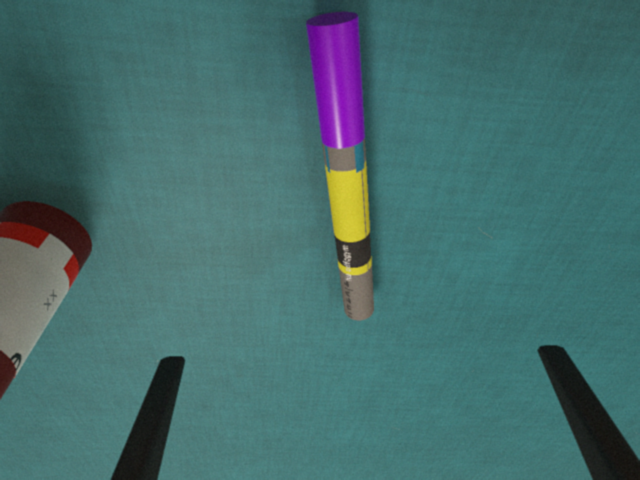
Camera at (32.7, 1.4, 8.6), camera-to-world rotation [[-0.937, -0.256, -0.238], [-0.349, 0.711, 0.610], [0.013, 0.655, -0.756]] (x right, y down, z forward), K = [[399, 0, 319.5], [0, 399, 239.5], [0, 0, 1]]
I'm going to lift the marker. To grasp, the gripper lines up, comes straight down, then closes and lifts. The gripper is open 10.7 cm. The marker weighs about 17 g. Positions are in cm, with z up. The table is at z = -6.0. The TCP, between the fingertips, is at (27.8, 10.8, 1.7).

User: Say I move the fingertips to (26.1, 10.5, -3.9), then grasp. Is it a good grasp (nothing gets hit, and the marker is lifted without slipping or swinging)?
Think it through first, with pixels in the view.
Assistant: Open fingertips: (260, 243) and (519, 235)
Their height above the table: 2.1 cm
Way in: clear.
Between the pads: nothing. They close 0.5 cm short of it.
Answer: No

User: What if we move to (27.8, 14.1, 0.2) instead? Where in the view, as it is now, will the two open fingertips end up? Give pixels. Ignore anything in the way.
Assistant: (181, 371) and (462, 362)

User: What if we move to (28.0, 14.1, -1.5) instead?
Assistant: (186, 332) and (446, 325)

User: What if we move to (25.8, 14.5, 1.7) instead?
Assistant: (224, 421) and (512, 413)

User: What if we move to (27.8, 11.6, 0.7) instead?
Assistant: (188, 347) and (508, 337)

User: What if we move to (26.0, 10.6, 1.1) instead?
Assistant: (247, 349) and (579, 339)

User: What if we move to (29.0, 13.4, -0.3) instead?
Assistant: (154, 342) and (442, 334)
